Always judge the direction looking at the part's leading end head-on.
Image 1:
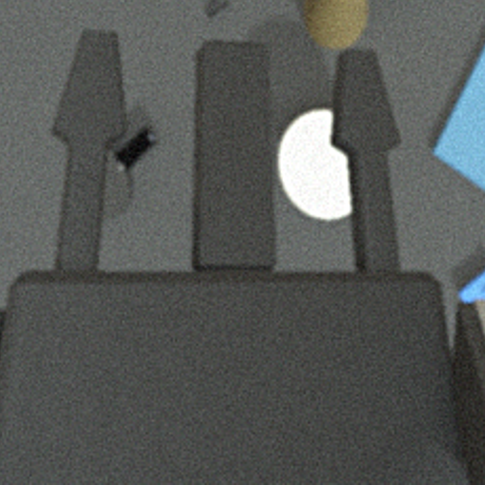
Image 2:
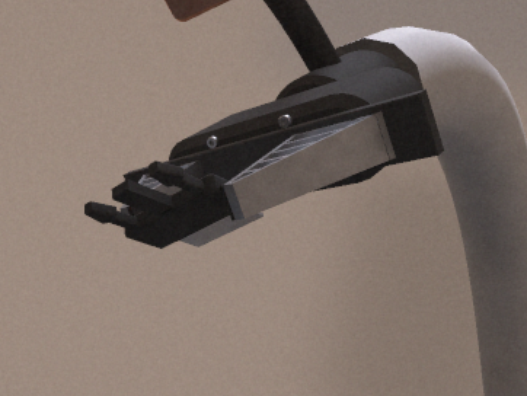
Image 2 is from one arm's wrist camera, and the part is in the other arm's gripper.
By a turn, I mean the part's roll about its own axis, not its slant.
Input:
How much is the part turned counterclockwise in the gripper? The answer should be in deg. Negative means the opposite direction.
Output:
15
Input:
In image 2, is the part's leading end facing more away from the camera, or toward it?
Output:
Toward
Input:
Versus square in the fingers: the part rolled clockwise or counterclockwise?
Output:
Counterclockwise
